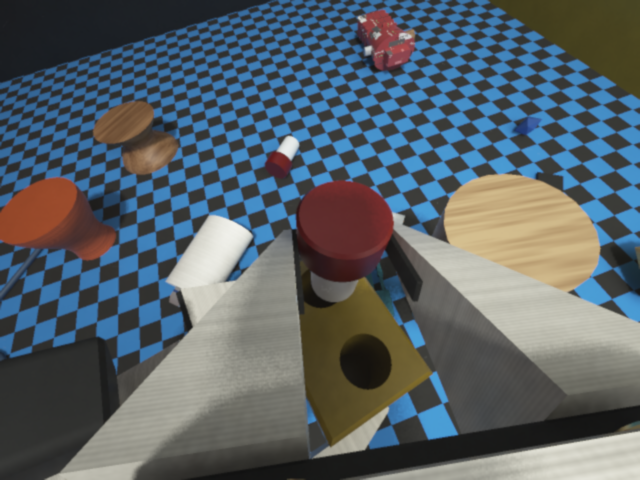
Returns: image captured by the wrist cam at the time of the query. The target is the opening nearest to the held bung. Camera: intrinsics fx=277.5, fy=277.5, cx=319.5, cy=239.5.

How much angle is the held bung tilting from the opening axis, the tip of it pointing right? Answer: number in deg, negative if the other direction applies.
0

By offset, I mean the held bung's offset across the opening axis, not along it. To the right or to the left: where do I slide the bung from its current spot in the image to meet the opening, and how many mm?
To the left, 5.1 mm

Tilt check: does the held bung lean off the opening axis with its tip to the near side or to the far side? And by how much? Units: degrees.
0°
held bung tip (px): (333, 280)
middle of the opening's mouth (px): (320, 286)
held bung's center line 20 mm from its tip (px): (337, 257)
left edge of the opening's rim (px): (298, 283)
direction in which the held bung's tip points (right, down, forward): [-0.03, 0.53, 0.85]
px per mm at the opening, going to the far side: 2.1
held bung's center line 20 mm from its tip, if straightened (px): (337, 257)
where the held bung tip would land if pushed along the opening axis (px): (332, 289)
